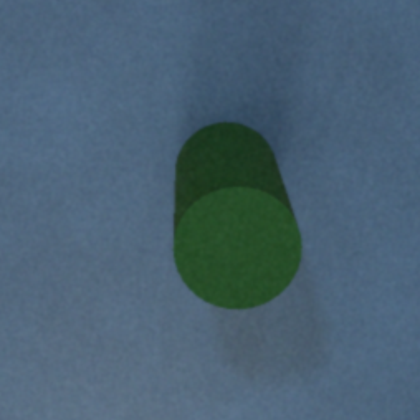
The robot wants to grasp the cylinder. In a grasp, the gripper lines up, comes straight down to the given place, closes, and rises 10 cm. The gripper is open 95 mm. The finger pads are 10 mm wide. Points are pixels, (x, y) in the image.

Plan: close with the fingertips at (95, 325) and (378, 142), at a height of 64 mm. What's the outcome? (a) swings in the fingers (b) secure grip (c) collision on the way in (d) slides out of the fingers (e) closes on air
b
